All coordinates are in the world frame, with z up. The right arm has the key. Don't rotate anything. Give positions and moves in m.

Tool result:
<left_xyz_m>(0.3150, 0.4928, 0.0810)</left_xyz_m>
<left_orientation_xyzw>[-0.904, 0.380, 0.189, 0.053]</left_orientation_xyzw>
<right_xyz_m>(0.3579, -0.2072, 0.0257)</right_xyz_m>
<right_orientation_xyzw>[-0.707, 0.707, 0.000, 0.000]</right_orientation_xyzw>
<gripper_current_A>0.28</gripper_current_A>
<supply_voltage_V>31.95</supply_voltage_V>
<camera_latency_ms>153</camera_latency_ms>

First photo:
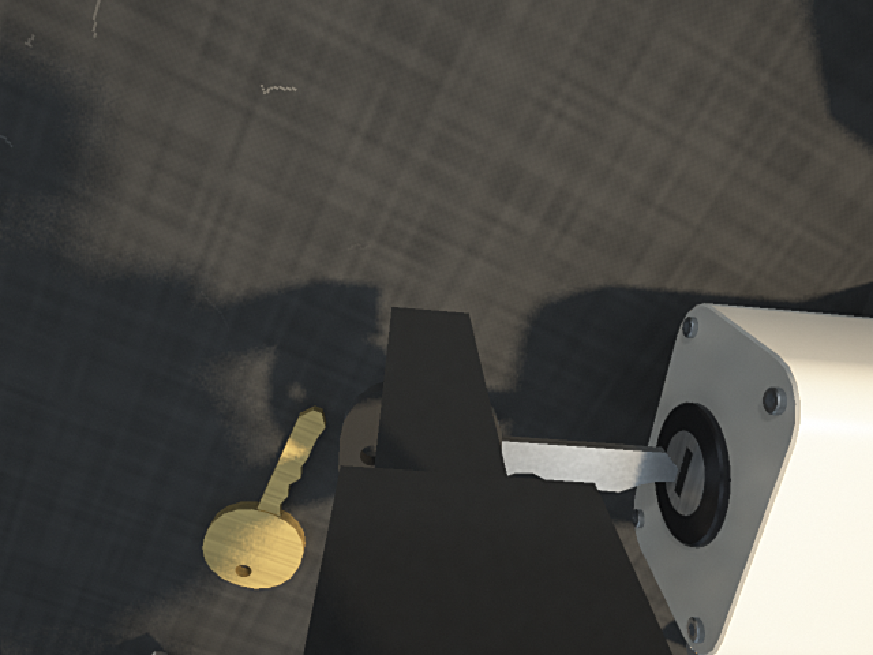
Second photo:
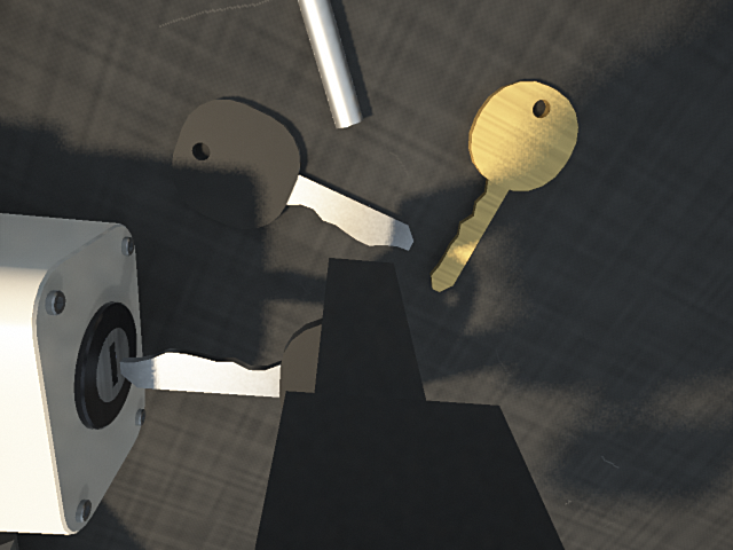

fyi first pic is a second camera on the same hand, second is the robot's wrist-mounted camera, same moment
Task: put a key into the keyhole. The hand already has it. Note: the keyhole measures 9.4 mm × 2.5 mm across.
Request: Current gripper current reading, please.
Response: 0.28 A
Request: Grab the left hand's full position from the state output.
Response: (0.3150, 0.4928, 0.0810)
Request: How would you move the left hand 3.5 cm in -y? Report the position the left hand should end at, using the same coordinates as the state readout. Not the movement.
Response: (0.3150, 0.4578, 0.0810)
